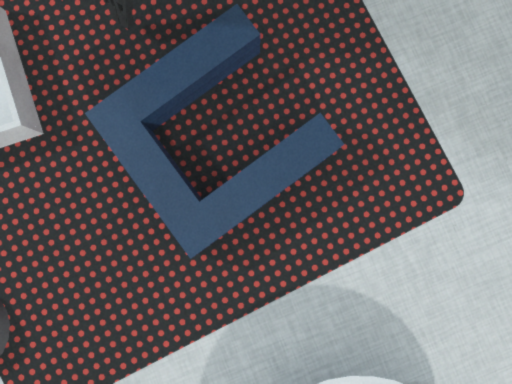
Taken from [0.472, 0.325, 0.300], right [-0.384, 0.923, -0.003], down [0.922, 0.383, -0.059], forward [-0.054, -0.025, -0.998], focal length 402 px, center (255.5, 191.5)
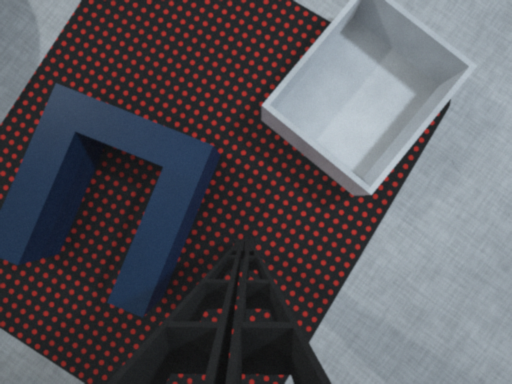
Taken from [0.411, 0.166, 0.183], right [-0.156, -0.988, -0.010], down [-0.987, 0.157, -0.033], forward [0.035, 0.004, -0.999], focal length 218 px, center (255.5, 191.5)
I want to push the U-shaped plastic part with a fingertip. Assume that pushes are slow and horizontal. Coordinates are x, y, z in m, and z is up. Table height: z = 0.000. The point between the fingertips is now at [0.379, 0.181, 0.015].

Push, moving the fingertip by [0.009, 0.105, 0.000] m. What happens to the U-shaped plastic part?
It slides, and turns clockwise by about 30° (seen from above).

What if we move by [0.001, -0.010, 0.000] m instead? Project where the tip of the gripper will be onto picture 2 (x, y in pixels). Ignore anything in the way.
[257, 240]

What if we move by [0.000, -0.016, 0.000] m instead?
[265, 239]

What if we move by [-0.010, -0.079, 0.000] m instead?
[349, 239]
